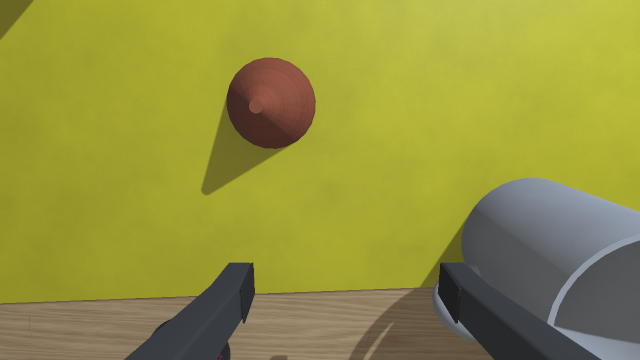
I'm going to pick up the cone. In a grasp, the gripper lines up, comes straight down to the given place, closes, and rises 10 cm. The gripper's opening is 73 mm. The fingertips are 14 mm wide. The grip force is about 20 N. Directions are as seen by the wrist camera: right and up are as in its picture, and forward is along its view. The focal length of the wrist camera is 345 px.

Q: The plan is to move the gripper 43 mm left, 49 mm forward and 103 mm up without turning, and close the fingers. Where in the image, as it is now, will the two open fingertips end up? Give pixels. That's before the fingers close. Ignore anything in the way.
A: (192, 60) and (328, 60)

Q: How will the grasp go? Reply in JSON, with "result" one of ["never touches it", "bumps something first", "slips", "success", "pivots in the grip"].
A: {"result": "never touches it"}

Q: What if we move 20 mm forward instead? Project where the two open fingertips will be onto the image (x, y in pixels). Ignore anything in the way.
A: (262, 265) and (423, 265)

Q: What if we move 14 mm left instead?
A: (218, 278) and (402, 278)

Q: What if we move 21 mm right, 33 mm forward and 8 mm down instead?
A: (310, 276) and (458, 276)

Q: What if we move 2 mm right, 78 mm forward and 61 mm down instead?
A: (281, 341) and (398, 341)

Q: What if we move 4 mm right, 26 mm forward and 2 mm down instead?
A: (272, 267) and (427, 267)

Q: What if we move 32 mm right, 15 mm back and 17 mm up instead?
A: (335, 243) and (543, 243)

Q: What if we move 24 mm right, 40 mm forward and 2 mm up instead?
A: (316, 252) and (458, 252)
